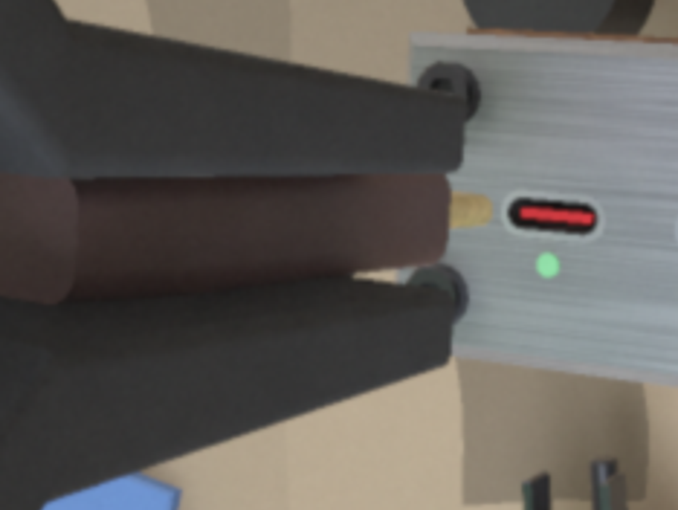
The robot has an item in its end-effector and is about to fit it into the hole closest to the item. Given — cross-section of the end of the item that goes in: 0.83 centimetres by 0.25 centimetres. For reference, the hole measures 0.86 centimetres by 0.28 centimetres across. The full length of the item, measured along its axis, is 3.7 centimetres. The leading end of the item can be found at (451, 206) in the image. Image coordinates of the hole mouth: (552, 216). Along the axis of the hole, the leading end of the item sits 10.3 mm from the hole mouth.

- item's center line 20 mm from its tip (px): (254, 217)
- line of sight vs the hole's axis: 26.4°
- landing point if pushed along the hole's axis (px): (513, 200)
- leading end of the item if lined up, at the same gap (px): (493, 223)

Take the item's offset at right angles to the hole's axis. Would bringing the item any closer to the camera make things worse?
No

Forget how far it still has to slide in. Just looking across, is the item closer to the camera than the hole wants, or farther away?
farther away

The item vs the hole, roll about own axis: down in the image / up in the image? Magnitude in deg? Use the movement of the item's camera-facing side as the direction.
0.0°

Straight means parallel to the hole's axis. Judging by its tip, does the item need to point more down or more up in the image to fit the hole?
up

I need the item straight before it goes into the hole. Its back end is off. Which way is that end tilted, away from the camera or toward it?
Away from the camera.

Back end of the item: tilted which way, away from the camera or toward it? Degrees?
Away from the camera, 7.0°
